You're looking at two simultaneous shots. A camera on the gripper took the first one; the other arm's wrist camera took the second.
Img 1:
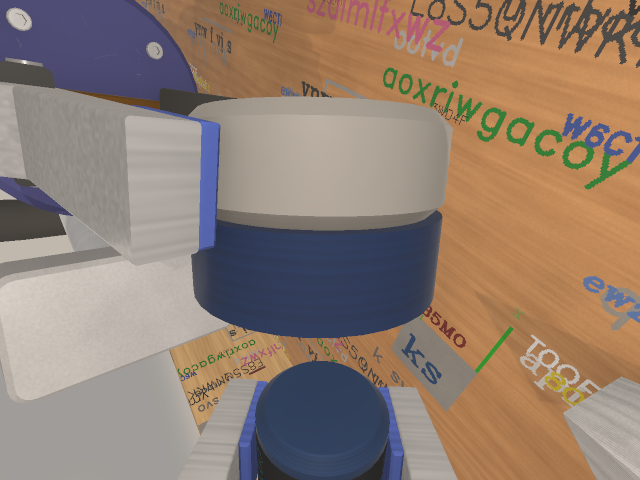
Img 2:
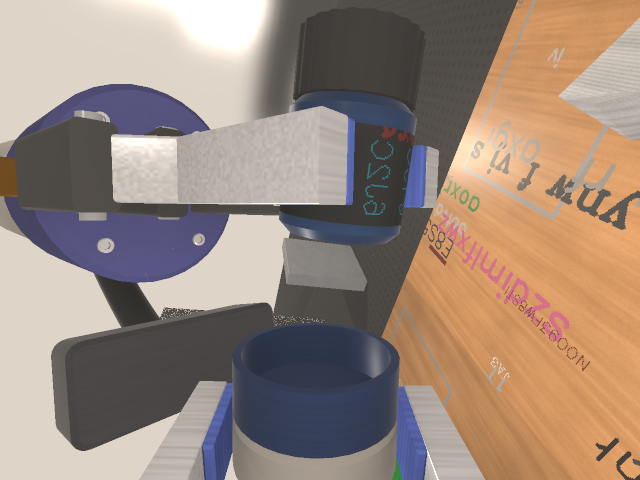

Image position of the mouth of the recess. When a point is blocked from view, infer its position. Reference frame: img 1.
(313, 277)
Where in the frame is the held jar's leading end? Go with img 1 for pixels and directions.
(322, 400)
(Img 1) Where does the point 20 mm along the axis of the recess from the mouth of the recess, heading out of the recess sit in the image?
(311, 387)
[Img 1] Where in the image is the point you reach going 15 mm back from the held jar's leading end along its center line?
(320, 456)
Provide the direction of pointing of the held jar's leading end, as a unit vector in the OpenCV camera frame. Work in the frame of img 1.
[0.03, -0.93, -0.37]
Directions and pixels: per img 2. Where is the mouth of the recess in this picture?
(315, 349)
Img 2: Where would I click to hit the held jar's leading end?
(337, 233)
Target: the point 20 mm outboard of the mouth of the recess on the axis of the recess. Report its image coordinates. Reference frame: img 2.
(317, 258)
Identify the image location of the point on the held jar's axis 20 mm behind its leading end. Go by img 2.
(349, 135)
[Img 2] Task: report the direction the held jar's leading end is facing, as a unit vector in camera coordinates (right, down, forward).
[-0.11, 0.98, 0.18]
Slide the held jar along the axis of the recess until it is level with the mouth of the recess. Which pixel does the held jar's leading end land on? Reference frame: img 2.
(334, 351)
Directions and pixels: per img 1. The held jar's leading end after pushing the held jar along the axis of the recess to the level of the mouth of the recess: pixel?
(326, 270)
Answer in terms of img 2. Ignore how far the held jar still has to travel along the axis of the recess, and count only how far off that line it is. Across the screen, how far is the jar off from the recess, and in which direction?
4.1 mm to the right
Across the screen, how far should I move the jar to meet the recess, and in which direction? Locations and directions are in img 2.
4.1 mm to the left
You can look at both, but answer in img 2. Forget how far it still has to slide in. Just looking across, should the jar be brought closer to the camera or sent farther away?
farther away
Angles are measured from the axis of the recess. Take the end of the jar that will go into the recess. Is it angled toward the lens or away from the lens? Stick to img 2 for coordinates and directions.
Away from the lens
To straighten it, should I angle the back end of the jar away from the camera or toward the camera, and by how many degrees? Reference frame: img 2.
Away from the camera, 5 degrees
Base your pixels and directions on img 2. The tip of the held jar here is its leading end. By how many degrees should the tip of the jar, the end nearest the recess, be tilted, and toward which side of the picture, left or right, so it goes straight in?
5° to the right
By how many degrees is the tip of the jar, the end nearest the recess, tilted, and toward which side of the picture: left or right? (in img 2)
5° to the left
